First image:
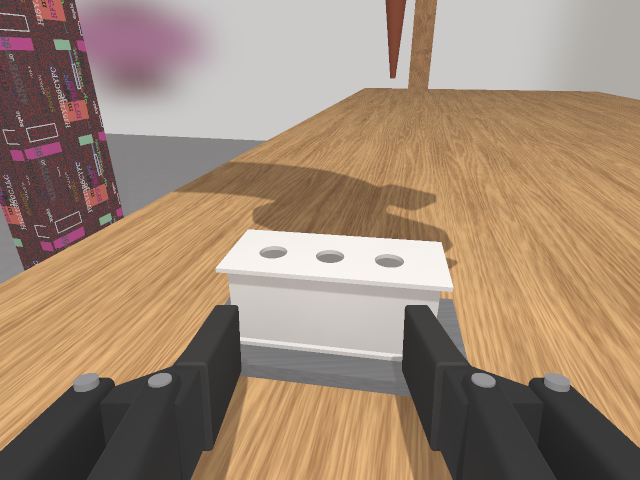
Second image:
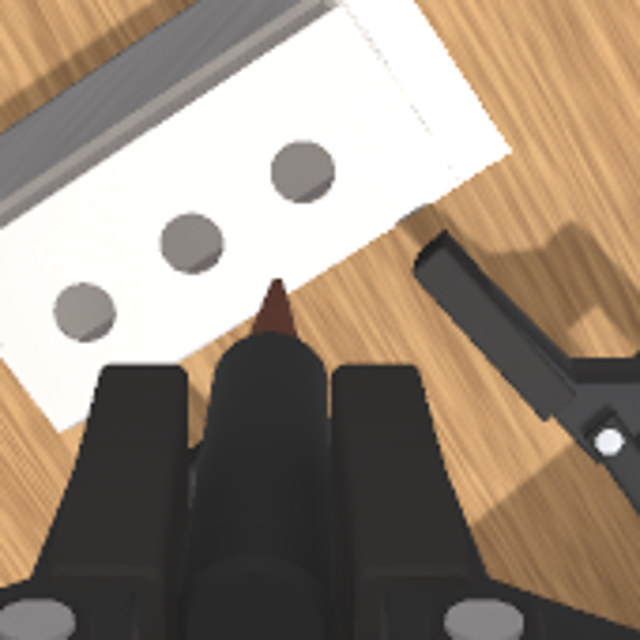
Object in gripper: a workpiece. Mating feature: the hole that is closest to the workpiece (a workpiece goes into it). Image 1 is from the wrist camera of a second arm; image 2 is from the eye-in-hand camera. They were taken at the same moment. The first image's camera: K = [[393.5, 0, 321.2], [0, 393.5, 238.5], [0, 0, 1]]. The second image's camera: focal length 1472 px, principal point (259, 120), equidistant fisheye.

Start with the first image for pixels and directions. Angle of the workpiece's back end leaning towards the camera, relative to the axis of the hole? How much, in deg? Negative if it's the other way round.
-1

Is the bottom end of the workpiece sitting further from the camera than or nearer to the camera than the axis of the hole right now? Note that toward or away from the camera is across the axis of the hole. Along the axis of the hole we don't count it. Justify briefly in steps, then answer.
The first image: tip at (392, 78), hole at (389, 260)
The second image: tip at (277, 284), hole at (302, 172)
Let g be the gap along the axis, d the offset away from the first image's camera, and s the offset to the right in the first image
s ≈ -3.5 mm
In the first image it looks 57.5 mm out along the axis: 0.89 g + 0.46 d + 0.01 s = 57.5
In the second image it looks 13.5 mm out along the axis: 0.24 g - 0.87 d - 0.42 s = 13.5
Solving: g = 62.8 mm, d = 3.5 mm
Final answer: Further
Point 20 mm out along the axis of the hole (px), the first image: (393, 210)
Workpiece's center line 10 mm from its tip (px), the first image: (394, 43)
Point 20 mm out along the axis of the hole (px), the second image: (306, 204)
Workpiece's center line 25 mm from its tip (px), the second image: (272, 358)
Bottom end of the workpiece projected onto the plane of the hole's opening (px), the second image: (272, 164)
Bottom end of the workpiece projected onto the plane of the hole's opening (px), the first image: (380, 255)
